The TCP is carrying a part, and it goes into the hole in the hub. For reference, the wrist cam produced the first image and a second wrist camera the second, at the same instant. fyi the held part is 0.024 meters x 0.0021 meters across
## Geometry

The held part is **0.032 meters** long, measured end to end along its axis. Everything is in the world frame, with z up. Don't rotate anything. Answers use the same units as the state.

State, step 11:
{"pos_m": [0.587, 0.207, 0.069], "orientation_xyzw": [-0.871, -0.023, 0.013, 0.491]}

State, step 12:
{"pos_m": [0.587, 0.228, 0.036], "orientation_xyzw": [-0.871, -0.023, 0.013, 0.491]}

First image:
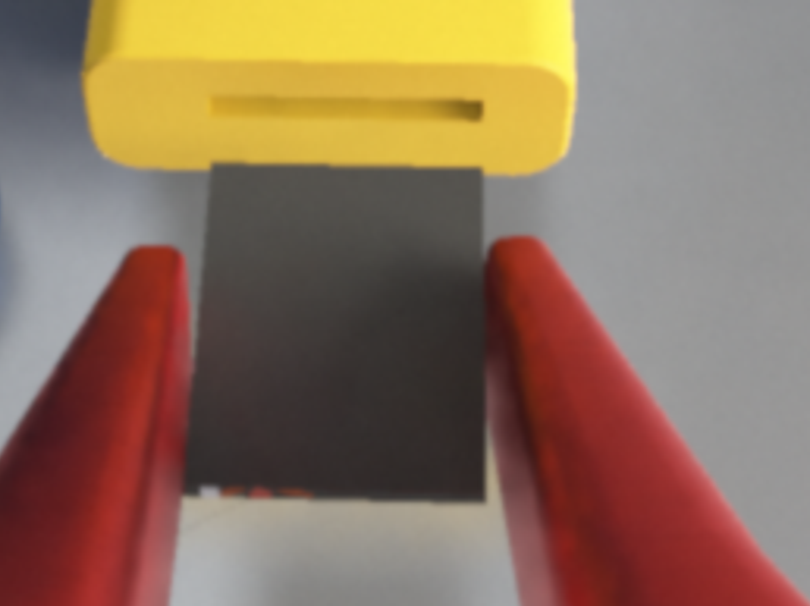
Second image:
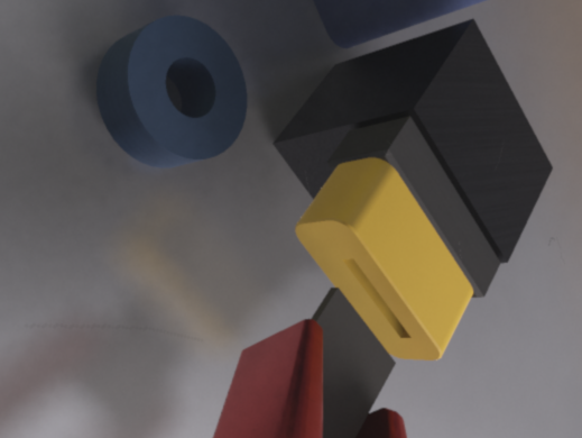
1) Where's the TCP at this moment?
[0.587, 0.228, 0.036]
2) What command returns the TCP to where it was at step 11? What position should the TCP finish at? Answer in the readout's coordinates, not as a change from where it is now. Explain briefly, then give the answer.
Now at [0.587, 0.228, 0.036]
Move by [0.000, -0.021, 0.033]
x: 0.587 + 0.000 = 0.587
y: 0.228 - 0.021 = 0.207
z: 0.036 + 0.033 = 0.069
=> [0.587, 0.207, 0.069]
